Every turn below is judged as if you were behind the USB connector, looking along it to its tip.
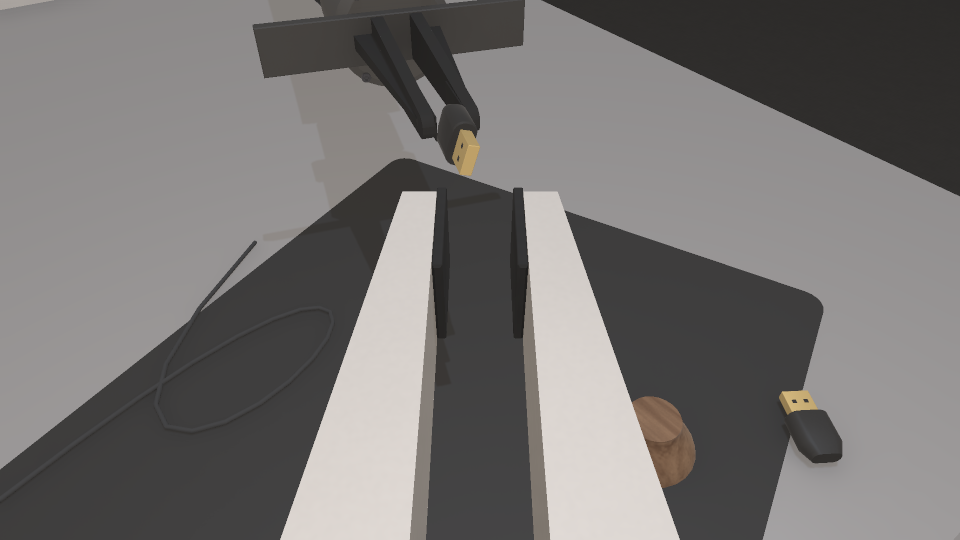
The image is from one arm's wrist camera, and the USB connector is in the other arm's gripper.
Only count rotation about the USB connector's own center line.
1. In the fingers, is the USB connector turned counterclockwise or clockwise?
counterclockwise
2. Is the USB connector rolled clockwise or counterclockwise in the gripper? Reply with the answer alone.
counterclockwise
